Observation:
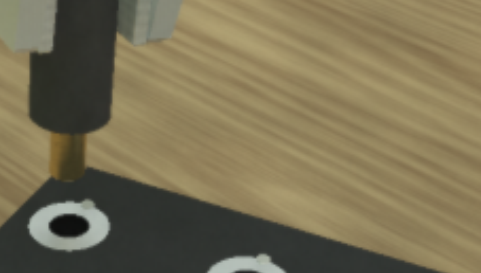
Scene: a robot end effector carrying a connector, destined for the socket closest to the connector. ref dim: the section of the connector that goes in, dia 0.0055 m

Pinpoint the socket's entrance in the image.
(69, 226)

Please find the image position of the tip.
(66, 175)

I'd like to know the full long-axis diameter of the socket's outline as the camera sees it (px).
41

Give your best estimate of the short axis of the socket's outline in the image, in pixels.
24

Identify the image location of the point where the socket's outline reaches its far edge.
(69, 213)

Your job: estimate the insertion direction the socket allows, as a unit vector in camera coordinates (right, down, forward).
[-0.02, 0.87, 0.49]

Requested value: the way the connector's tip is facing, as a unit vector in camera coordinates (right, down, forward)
[-0.06, 0.87, 0.49]

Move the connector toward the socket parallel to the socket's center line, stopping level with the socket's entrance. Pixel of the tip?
(66, 210)

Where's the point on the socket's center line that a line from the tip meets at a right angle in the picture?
(69, 190)

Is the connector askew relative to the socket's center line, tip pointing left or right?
left

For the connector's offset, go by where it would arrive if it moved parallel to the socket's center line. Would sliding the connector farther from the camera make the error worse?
Yes

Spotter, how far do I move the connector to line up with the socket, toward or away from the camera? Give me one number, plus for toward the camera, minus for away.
+4 mm
